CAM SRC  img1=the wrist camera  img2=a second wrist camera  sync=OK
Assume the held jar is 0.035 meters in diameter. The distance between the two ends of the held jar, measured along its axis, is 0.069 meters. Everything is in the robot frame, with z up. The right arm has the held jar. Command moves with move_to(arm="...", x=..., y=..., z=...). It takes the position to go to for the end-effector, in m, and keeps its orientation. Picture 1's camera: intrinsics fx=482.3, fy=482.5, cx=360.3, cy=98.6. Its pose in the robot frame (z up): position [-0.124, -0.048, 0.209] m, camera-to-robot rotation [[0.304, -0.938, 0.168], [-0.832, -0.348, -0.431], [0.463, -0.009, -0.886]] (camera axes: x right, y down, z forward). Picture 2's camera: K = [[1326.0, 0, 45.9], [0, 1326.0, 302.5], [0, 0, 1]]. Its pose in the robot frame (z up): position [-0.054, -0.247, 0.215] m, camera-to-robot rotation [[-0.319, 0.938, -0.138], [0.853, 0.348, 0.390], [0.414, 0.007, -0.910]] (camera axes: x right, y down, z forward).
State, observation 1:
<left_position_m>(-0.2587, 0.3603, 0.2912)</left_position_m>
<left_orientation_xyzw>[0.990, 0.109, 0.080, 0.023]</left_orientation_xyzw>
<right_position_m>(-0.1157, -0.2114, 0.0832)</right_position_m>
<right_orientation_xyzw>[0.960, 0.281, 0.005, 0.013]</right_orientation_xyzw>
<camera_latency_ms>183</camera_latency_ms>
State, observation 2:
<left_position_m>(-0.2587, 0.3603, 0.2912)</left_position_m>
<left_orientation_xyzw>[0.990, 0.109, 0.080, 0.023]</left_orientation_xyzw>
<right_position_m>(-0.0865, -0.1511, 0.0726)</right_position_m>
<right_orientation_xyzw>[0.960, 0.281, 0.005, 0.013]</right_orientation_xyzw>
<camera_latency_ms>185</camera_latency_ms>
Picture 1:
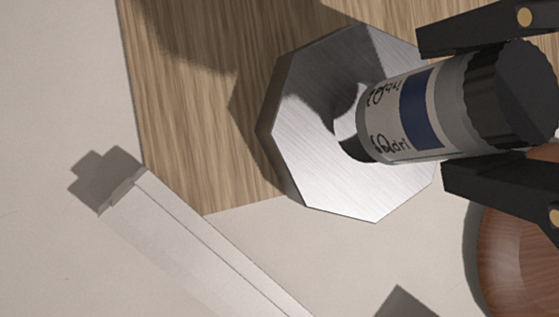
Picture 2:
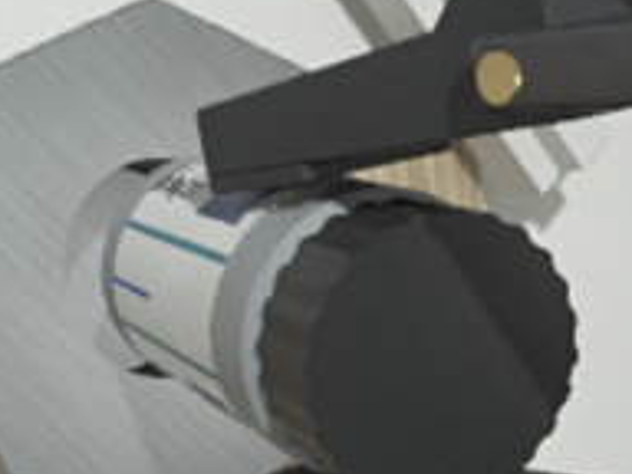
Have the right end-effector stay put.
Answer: move_to(arm="right", x=-0.0865, y=-0.1511, z=0.0726)
